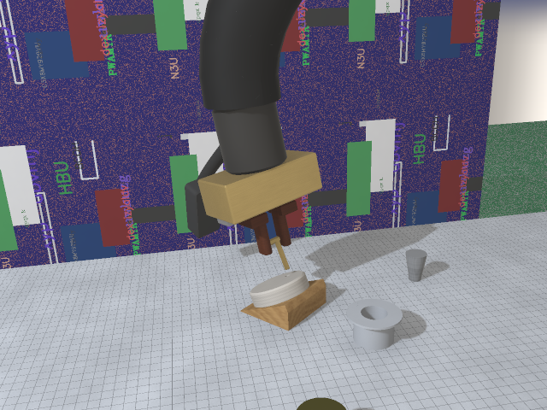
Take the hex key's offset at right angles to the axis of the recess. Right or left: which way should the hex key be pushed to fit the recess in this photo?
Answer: It should be pushed to the left.
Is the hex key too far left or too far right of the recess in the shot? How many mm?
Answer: Right, 2 mm
